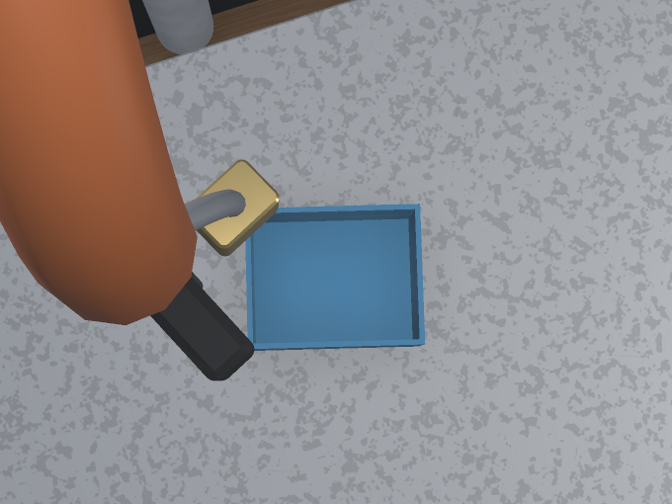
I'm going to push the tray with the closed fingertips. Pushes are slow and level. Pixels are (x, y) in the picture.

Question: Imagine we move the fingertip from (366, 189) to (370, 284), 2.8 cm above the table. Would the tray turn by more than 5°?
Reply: Yes
